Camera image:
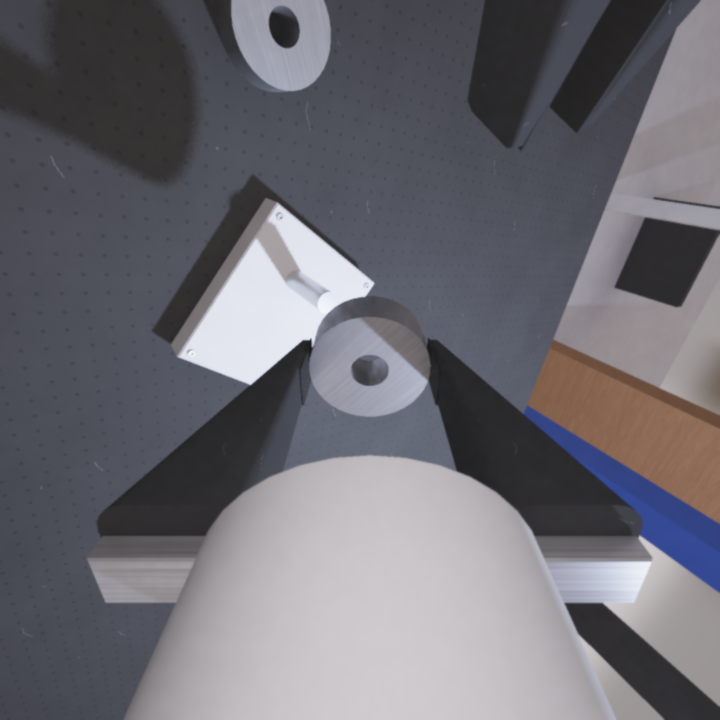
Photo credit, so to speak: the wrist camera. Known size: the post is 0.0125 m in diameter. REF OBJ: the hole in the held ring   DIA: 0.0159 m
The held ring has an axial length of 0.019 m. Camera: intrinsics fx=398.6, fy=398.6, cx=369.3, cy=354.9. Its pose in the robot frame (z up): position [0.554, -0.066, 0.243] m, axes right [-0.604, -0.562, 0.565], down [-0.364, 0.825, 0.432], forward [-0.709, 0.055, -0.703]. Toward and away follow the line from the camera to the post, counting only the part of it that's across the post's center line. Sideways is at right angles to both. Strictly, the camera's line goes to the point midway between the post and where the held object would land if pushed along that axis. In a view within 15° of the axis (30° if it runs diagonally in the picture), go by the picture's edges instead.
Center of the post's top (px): (328, 302)
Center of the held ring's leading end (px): (369, 346)
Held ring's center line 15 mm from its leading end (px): (369, 364)
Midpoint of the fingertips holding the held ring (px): (369, 354)
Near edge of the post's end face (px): (320, 297)
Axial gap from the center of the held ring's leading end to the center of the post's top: 51.7 mm
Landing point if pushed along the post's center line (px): (316, 306)
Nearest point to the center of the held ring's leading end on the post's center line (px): (382, 340)
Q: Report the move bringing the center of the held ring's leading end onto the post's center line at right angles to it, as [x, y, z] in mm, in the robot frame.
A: [-5.1, -5.4, 0.0]
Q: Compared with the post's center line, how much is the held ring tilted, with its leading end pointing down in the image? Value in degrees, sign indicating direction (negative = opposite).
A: -24
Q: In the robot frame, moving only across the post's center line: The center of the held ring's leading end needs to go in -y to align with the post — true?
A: Yes
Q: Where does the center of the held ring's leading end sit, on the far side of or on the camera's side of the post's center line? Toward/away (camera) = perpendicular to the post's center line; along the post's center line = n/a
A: Camera's side
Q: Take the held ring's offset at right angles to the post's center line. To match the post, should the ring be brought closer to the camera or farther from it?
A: Farther
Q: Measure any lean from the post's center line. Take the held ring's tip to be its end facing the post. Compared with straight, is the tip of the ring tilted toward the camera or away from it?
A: The tip is tilted 25° away from the camera.
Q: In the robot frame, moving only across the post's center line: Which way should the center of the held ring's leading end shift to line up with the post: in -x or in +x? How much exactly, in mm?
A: -x, 5.1 mm
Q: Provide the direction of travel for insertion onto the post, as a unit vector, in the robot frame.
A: [0.00, 0.00, -1.00]
